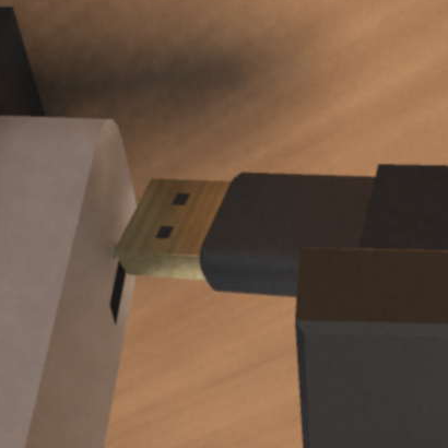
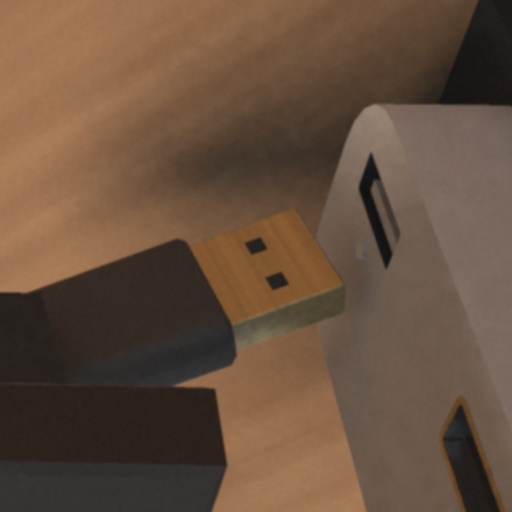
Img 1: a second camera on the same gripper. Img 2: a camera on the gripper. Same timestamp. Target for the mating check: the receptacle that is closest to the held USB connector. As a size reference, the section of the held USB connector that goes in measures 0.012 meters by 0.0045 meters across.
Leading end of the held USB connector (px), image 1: [138, 225]
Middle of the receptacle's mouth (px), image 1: [120, 275]
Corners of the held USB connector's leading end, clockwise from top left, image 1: [150, 177], [164, 201], [126, 275], [111, 251]
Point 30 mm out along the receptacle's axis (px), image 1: [357, 283]
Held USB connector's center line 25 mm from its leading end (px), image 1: [327, 235]
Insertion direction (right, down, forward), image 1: [-1.00, -0.03, 0.01]
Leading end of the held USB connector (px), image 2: [320, 258]
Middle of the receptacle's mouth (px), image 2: [378, 209]
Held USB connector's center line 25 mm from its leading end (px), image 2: [89, 341]
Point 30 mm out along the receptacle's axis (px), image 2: [68, 206]
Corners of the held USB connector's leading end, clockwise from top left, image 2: [295, 206], [346, 284], [345, 313], [296, 235]
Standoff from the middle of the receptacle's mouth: 3.3 mm
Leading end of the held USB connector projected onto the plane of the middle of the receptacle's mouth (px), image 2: [351, 259]
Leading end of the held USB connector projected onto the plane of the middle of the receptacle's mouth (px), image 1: [112, 225]
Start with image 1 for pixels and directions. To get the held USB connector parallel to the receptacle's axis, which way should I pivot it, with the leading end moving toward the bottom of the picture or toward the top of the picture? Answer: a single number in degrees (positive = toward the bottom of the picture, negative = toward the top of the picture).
1
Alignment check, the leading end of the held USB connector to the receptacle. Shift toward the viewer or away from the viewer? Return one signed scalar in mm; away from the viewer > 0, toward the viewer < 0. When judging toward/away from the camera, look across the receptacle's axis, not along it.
5.5
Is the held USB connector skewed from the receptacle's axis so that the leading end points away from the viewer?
Yes
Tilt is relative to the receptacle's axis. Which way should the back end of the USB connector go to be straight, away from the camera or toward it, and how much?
Away from the camera, 20 degrees.
